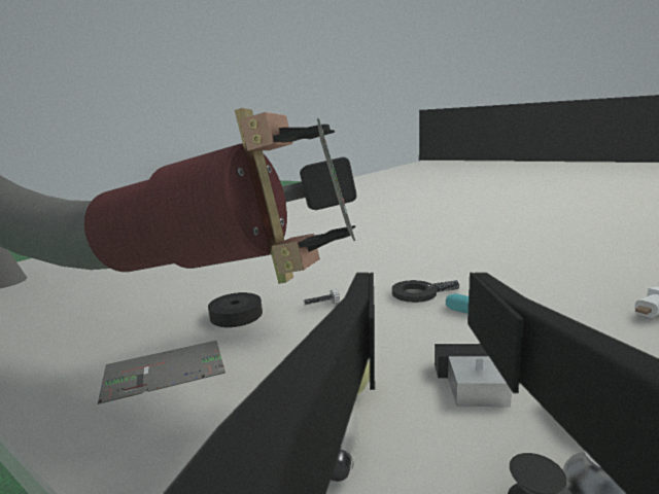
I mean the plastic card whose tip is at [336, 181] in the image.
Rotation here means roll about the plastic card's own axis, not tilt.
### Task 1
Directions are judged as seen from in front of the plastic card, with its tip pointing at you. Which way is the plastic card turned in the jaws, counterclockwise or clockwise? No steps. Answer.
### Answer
counterclockwise
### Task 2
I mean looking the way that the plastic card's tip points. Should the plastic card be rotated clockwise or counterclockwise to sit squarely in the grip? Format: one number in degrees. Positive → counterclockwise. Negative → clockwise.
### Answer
4
